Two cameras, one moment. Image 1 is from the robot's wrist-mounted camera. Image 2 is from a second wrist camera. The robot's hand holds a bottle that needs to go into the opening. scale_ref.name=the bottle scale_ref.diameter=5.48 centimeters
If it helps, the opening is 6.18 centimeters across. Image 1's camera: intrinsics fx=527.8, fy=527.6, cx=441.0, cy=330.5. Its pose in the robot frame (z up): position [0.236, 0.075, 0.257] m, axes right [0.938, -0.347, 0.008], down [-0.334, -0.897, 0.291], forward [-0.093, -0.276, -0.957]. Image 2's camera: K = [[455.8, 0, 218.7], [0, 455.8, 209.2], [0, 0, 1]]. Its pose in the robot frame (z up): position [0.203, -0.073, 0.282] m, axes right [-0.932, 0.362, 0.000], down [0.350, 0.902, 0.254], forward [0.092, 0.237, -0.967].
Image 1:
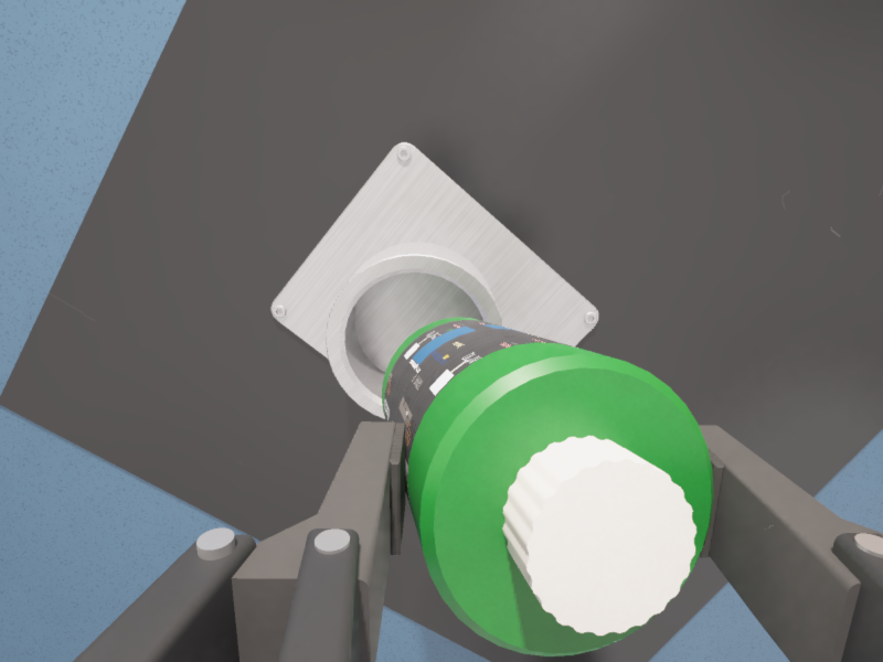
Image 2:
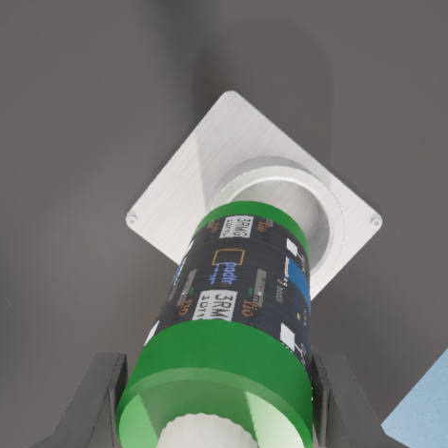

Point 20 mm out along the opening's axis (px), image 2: (279, 246)

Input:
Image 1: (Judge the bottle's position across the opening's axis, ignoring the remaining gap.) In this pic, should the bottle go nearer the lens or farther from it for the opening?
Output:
Nearer
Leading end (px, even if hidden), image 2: (249, 251)
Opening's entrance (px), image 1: (415, 344)
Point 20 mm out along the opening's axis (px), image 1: (413, 359)
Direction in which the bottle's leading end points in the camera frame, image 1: [-0.18, -0.09, 0.98]
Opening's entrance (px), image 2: (274, 234)
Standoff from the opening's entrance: 40.5 mm
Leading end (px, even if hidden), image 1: (457, 392)

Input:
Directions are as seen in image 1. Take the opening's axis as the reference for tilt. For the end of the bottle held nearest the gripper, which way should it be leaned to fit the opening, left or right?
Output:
left

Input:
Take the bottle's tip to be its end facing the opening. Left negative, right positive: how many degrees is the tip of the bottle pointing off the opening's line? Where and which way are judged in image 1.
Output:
-10°

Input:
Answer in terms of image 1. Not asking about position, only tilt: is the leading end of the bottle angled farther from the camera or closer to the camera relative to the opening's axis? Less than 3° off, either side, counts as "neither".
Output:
Farther

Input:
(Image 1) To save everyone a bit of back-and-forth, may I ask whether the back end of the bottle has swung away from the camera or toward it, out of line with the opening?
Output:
Toward
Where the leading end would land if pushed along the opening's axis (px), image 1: (453, 355)
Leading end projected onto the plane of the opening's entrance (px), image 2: (244, 226)

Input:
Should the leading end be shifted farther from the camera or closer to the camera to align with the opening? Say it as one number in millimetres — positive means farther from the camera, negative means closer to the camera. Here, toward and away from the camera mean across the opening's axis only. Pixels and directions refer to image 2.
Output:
+9.4
